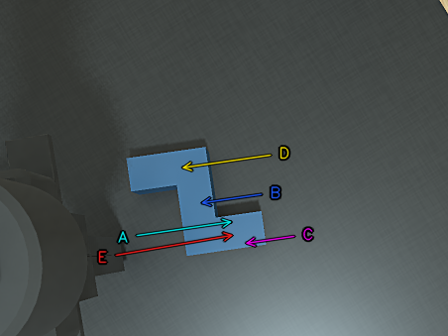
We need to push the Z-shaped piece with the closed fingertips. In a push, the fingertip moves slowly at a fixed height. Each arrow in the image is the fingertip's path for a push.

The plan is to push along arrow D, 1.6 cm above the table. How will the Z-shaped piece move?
It slides, and turns counterclockwise by about 25° (seen from above).
